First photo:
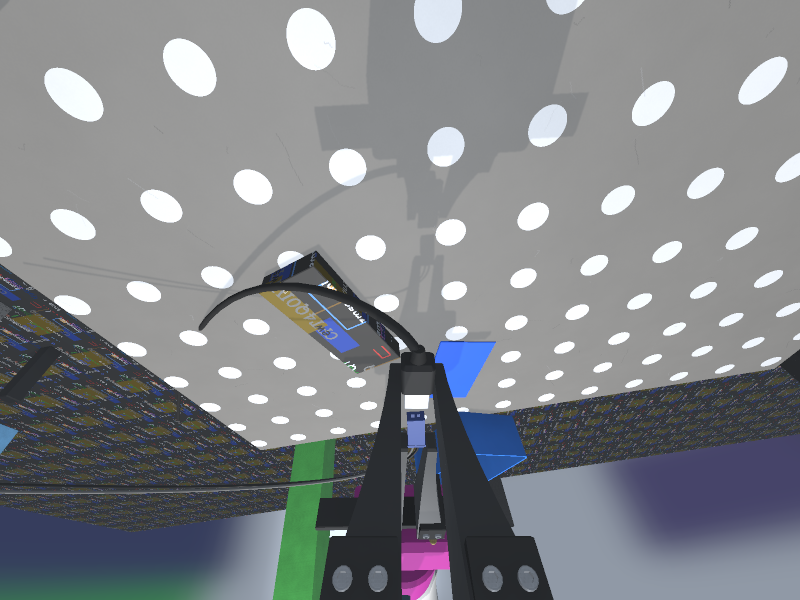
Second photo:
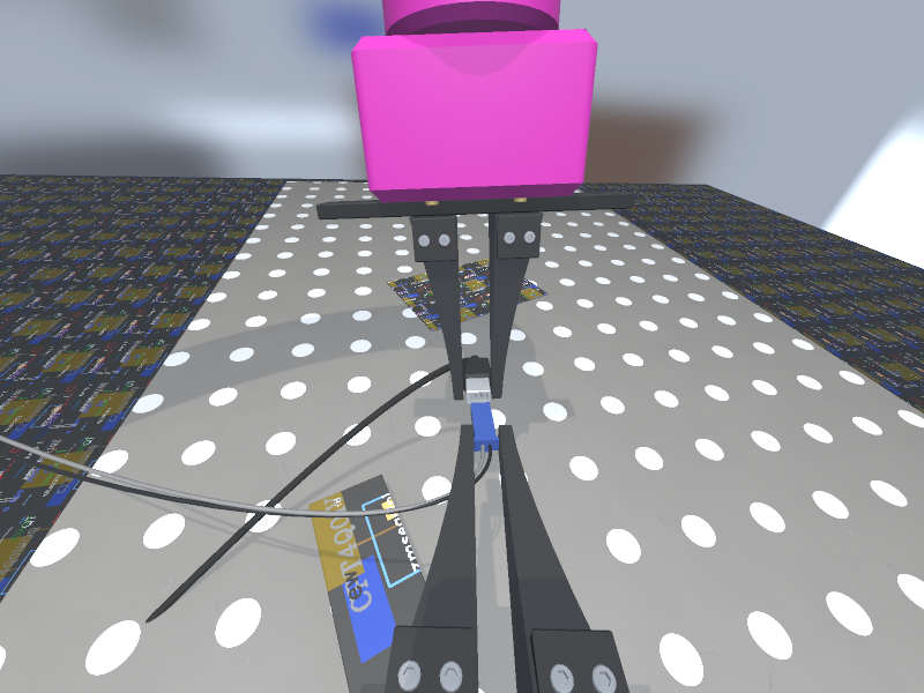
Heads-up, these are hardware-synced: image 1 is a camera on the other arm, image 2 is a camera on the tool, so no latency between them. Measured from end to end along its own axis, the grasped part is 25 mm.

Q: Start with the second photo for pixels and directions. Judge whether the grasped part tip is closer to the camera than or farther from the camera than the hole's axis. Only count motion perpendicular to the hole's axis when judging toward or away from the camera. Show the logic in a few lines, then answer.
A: The second photo: tip at [479, 406], hole at [478, 398]
The first photo: tip at [415, 415], hole at [415, 401]
Let g be the gap along the axis, d the offset away from the second photo's camera, and s the offset to the right in the second photo
s ≈ 0.2 mm
In the second photo it looks 4.1 mm out along the axis: 0.62 g + 0.78 d = 4.1
In the first photo it looks 6.9 mm out along the axis: 0.59 g - 0.81 d - 0.01 s = 6.9
Solving: g = 9.0 mm, d = -1.9 mm
Final answer: closer
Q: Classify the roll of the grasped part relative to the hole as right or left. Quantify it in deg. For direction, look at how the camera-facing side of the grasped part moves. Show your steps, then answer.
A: Across its tip, its midline runs from [470, 406] to [489, 406]
Matched to the hole, that would run from [470, 407] to [489, 405]
So it's rolled about 2° right
Final answer: right, 2°
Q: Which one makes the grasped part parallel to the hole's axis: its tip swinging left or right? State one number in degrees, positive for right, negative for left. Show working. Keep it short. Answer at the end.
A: Tip at [479, 406]
20 mm back along its center line: [484, 436]
If it were straight, that would be at [482, 437]
The difference has a component of 1.9 px right
At about 2.35 px/mm, that's 1.9 / 2.35 = 0.8 mm
Its back end leans asin(0.8 / 20) = 2° that way, so its tip points left
Final answer: 2
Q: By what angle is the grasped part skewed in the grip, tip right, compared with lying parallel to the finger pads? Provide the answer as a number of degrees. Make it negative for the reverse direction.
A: -5
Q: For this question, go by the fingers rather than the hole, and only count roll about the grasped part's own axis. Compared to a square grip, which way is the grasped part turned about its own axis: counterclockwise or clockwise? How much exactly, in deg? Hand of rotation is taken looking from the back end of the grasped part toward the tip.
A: 0°
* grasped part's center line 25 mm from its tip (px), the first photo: [416, 442]
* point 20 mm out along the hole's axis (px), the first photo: [414, 424]
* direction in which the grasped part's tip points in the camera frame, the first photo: [-0.04, -0.81, -0.59]
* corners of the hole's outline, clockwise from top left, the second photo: [469, 393], [488, 392], [488, 402], [469, 402]
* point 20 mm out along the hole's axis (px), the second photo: [481, 425]
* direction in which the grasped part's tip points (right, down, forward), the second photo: [-0.06, -0.50, 0.86]
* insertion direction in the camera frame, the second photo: [-0.02, -0.50, 0.86]
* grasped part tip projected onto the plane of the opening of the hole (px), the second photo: [478, 394]
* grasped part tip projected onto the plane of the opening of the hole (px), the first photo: [416, 405]
